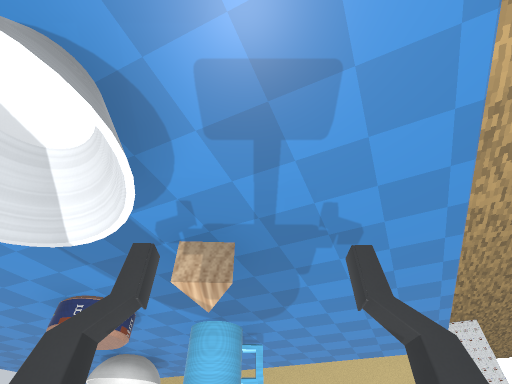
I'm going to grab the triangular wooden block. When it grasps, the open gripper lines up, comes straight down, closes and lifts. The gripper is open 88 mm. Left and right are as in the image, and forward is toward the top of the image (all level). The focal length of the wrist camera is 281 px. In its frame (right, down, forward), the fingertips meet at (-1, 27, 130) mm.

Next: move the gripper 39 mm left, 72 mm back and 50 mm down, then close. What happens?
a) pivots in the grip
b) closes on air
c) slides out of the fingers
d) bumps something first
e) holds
b

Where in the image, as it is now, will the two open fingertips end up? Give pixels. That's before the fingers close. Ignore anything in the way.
(146, 242) and (260, 243)

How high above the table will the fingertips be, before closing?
8 mm

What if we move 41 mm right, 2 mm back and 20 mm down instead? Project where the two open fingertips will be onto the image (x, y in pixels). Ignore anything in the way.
(247, 217) and (417, 219)

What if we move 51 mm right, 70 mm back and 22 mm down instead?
(264, 276) and (390, 277)
